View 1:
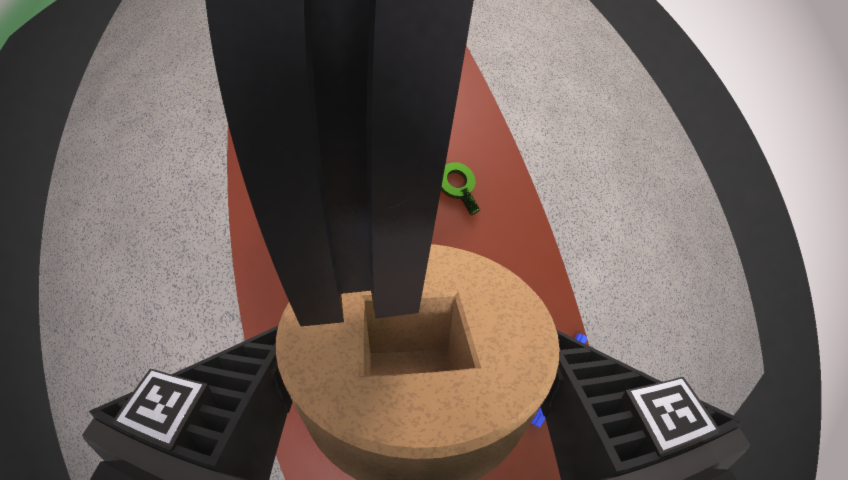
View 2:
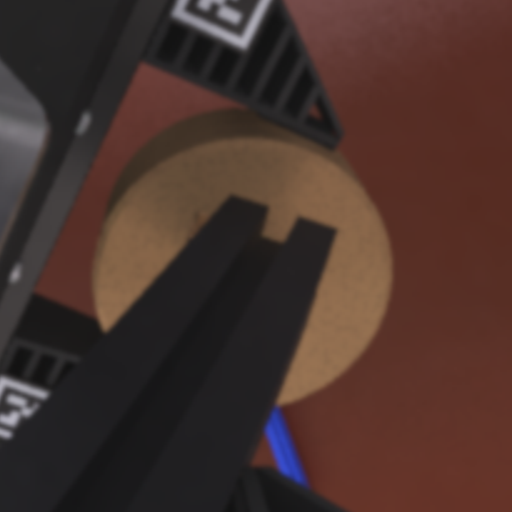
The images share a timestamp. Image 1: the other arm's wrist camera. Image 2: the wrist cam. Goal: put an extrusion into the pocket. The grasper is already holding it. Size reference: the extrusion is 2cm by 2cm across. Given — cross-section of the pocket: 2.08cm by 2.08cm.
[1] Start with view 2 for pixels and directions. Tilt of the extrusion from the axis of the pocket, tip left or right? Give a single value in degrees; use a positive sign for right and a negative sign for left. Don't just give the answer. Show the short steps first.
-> Tip at (269, 261)
50 mm back along its center line: (191, 394)
If it were straight, that would be at (303, 427)
The difference has a component of 106.3 px left
At about 7.93 px/mm, that's 106.3 / 7.93 = 13.4 mm
Its tail end leans asin(13.4 / 50) = 16° that way, so its tip points right
So: 16
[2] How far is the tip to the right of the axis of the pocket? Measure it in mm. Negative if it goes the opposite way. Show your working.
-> Tip at (269, 261), pocket at (230, 278)
Gap along the axis ≈ 13.4 mm
Pushed straight in, it lands at (262, 233)
Its miss has a component of 39.2 px right
Scale that way ≈ 5.07 px/mm
Offset = 39.2 / 5.07 = 7.7 mm
So: 7.7
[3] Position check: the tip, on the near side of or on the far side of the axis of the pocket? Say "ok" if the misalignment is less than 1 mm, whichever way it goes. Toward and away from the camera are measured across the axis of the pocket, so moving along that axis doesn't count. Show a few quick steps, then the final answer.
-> View 2: tip at (269, 261), pocket at (230, 278)
View 1: tip at (353, 272), pocket at (414, 329)
Let g be the gap along the axis, d the offset away from view 2's camera, and s the offset to the right in view 2
s ≈ 7.7 mm
In view 2 it looks -2.1 mm out along the axis: 0.44 g + 0.9 d - 0.05 s = -2.1
In view 1 it looks 9.9 mm out along the axis: 0.68 g + 0.44 d + 0.58 s = 9.9
Solving: g = 13.5 mm, d = -8.5 mm
So: near side
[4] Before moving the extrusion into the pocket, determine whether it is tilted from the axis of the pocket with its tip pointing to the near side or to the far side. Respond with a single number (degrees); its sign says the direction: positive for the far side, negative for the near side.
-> 7
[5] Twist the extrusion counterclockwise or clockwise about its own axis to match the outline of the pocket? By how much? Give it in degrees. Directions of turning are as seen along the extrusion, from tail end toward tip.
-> clockwise, 7 degrees
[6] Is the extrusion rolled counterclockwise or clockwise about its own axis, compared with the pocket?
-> counterclockwise
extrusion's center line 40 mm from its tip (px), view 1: (340, 41)
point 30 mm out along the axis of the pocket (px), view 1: (418, 191)
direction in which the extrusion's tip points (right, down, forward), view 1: [-0.10, 0.66, 0.74]
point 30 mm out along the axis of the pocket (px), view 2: (239, 356)
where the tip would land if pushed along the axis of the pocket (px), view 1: (359, 323)
